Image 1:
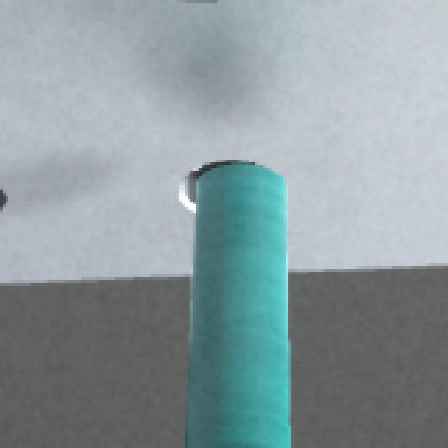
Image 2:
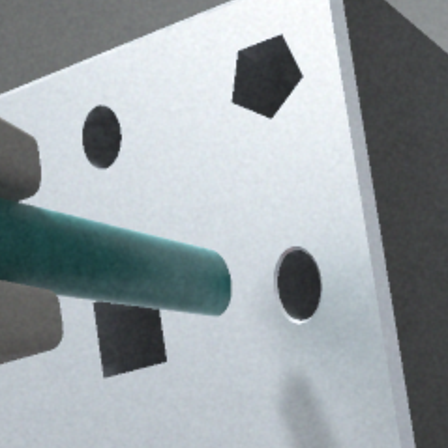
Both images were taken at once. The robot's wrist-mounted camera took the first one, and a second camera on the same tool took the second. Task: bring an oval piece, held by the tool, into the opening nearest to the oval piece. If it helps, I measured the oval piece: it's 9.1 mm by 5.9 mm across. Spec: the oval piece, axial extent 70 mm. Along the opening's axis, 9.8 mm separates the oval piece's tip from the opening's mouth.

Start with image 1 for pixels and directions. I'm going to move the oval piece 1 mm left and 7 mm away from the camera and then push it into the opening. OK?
No. Swing the oval piece's back end 5.0° right and 4.5° towards the camera, pivoting on its tip. Then make that move, and guide it straight in.
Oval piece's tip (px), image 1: (241, 185)
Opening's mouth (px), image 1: (228, 189)
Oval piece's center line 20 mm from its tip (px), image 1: (239, 323)
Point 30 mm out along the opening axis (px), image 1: (250, 371)
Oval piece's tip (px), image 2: (212, 283)
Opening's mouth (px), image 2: (297, 284)
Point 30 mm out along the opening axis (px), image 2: (166, 246)
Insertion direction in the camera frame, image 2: [0.42, 0.01, 0.91]
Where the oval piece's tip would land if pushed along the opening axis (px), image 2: (251, 293)
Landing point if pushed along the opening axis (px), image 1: (234, 131)

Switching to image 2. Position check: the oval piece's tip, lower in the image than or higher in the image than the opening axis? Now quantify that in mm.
Lower, 3 mm

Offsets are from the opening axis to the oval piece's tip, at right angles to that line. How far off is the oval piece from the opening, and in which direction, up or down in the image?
3 mm down
